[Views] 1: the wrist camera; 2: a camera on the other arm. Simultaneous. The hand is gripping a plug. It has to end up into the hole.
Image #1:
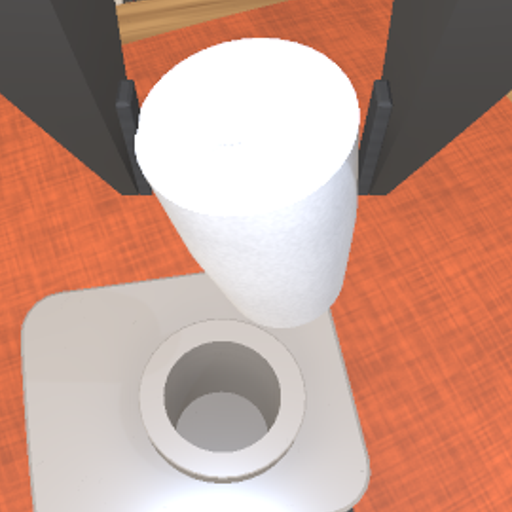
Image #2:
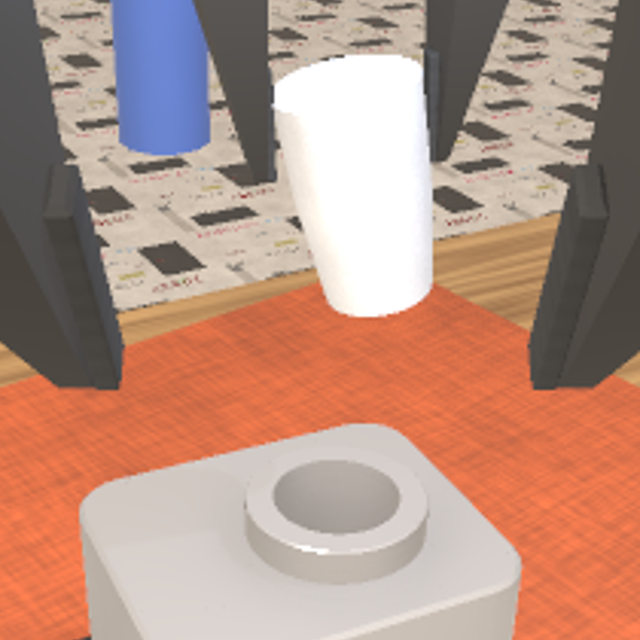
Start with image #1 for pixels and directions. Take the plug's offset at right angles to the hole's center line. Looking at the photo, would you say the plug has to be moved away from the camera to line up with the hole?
No
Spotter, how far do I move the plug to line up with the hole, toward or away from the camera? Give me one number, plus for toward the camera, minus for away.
+12.8 mm
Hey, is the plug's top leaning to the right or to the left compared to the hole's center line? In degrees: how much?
11° left
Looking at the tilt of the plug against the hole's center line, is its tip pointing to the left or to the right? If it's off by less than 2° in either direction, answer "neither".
right
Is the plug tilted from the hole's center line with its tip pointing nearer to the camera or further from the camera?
further
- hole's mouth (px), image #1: (222, 395)
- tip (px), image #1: (284, 271)
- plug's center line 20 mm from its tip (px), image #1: (270, 218)
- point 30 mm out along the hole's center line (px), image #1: (222, 354)
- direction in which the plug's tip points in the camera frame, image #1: [0.15, 0.52, 0.84]
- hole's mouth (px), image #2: (336, 495)
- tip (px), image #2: (379, 288)
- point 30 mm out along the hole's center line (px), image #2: (340, 379)
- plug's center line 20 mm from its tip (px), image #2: (365, 204)
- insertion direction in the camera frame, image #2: [-0.03, 0.85, 0.52]
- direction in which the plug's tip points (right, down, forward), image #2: [0.17, 0.81, 0.57]
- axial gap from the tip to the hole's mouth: 44.5 mm
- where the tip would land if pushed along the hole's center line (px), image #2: (369, 460)
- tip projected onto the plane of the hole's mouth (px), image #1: (268, 351)
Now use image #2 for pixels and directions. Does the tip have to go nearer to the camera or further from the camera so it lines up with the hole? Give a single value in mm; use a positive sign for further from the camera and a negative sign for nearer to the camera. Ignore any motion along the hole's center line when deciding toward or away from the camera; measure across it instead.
-14.5
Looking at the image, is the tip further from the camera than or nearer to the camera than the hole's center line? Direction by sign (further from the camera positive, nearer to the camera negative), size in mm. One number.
14.5
